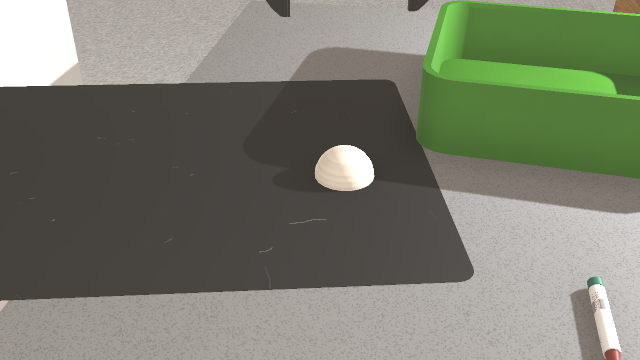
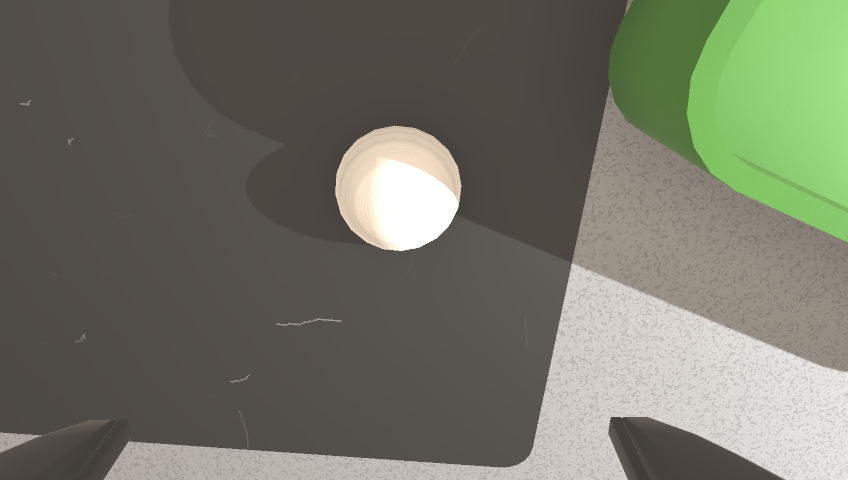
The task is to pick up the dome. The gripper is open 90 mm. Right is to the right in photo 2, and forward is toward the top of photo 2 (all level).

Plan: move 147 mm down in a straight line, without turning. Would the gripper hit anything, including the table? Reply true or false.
true
